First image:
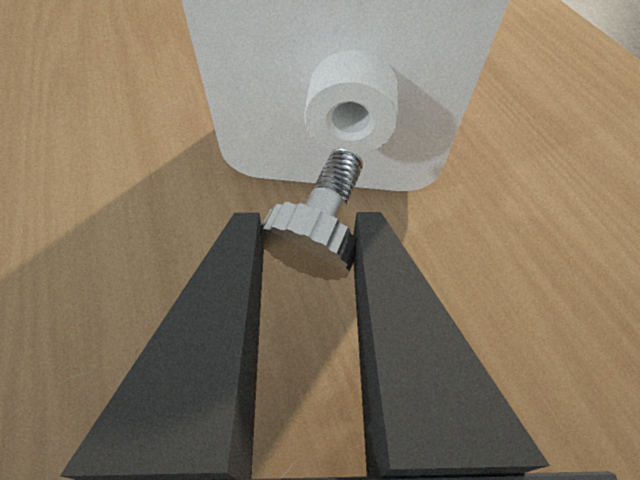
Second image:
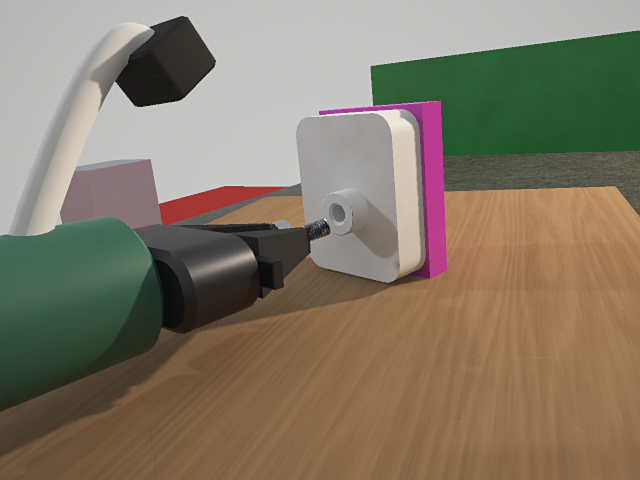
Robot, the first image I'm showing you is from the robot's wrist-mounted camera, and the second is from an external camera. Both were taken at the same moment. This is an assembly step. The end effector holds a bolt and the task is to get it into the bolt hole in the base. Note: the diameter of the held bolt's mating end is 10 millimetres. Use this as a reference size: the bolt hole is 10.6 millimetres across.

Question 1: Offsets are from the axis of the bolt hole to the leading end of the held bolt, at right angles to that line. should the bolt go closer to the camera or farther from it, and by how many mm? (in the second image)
closer to the camera, 1.4 mm
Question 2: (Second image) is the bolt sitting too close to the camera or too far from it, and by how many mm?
too far from the camera, 1.4 mm
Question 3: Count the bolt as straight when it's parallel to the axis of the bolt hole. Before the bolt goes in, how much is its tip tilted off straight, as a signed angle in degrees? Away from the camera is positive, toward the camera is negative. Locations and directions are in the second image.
-17°
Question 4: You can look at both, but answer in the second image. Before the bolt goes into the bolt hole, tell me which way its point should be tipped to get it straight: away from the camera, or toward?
Away
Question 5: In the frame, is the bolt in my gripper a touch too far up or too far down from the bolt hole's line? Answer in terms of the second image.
down
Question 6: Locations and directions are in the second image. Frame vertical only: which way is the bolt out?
Toward the bottom
